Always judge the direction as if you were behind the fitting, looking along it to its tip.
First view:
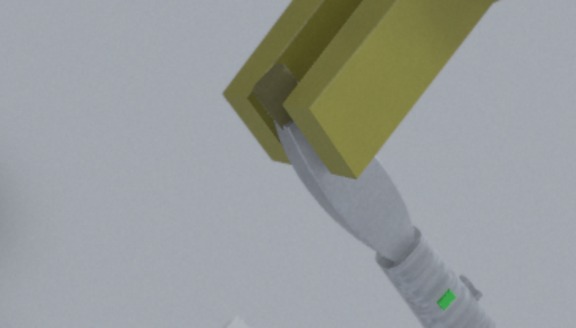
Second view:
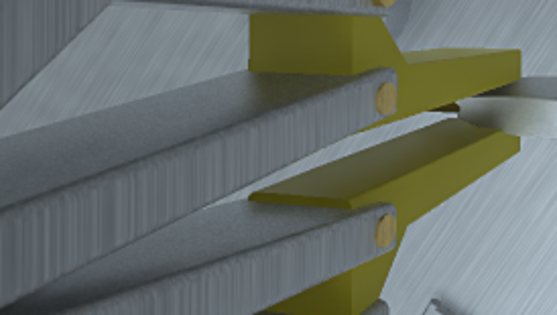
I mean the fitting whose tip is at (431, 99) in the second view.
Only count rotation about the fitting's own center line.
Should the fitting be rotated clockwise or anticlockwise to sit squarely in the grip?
Clockwise
